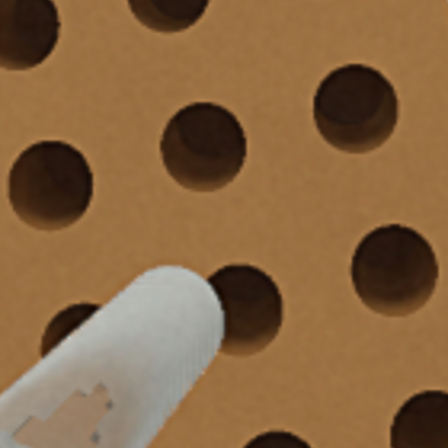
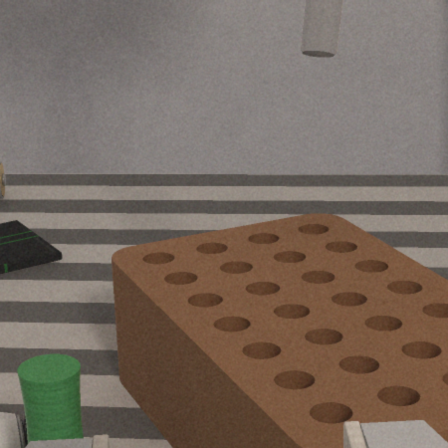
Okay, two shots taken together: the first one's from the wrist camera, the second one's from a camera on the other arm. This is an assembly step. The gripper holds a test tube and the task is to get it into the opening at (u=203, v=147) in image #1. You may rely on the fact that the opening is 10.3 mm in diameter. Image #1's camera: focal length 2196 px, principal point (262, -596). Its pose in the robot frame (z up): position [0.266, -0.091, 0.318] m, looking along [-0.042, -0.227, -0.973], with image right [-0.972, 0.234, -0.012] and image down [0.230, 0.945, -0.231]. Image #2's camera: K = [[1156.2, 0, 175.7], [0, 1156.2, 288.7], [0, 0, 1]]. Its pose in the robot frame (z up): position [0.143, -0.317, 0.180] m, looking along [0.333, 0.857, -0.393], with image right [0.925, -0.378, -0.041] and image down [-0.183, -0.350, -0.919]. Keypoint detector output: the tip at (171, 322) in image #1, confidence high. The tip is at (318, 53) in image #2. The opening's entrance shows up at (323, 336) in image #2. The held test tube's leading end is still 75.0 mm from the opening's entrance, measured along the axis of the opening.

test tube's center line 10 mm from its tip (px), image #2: (322, 13)
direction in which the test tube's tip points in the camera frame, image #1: [0.11, 0.24, 0.96]
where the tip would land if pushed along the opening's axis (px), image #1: (204, 210)
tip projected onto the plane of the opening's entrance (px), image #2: (316, 325)
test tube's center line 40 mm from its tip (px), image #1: (79, 420)

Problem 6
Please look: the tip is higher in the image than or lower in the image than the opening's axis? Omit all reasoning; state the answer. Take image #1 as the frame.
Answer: lower
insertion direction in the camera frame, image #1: [0.01, 0.23, 0.97]
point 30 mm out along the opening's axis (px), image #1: (192, 174)
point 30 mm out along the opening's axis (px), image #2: (324, 232)
